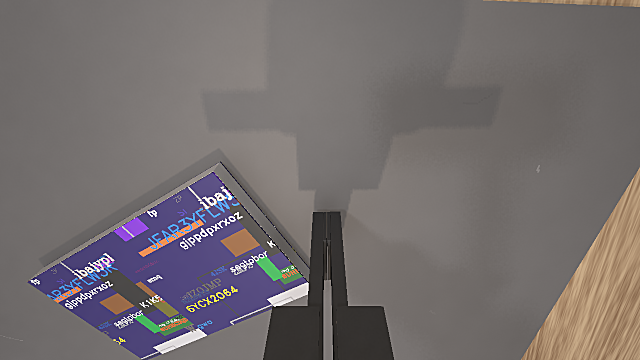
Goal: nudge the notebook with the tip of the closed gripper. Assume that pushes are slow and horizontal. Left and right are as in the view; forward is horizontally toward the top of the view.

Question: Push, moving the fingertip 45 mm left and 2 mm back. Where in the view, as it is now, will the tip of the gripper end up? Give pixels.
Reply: (235, 232)

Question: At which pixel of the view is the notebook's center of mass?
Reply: (175, 278)

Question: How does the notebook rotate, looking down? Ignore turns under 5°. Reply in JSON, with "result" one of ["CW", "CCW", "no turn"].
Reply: {"result": "CCW"}

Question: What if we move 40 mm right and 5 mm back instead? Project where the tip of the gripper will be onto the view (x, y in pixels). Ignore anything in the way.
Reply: (407, 240)

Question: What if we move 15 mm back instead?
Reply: (326, 254)

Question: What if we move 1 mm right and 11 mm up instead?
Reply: (329, 245)

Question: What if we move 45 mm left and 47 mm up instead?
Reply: (199, 315)
